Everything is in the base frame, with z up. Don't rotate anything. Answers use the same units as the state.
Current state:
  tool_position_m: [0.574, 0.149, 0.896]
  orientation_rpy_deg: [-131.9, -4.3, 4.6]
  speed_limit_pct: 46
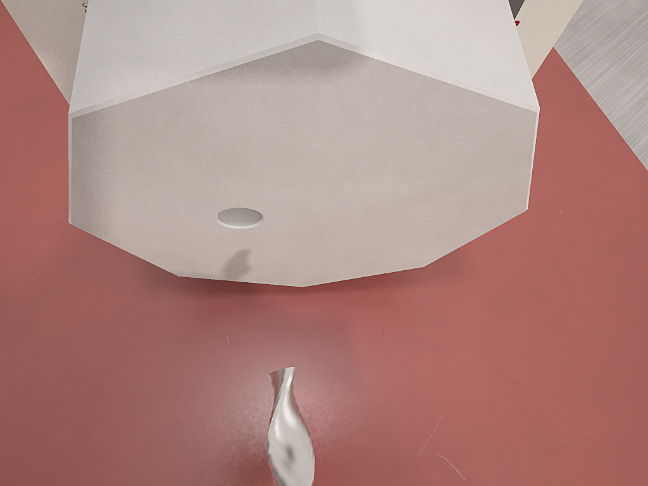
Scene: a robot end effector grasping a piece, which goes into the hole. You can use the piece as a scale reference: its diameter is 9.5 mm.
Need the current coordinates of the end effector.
[0.574, 0.149, 0.896]

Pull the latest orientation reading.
[-131.9, -4.3, 4.6]
